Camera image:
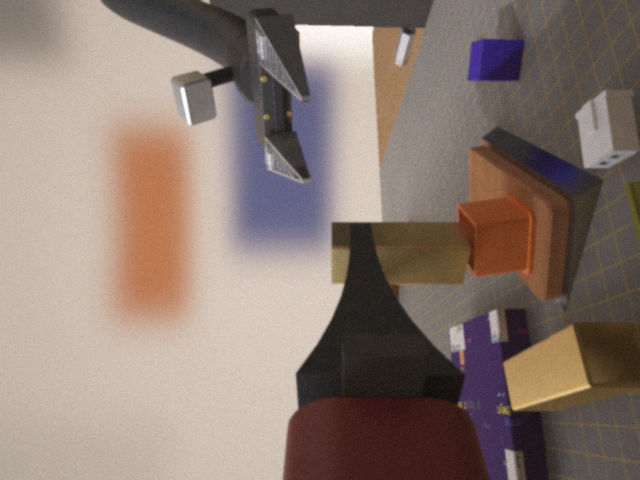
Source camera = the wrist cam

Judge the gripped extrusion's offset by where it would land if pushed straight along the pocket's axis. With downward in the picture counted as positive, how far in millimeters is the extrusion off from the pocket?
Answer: +5.4 mm
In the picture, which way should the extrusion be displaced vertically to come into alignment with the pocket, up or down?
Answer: Up
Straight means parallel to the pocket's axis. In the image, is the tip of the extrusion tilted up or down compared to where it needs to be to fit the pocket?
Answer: down
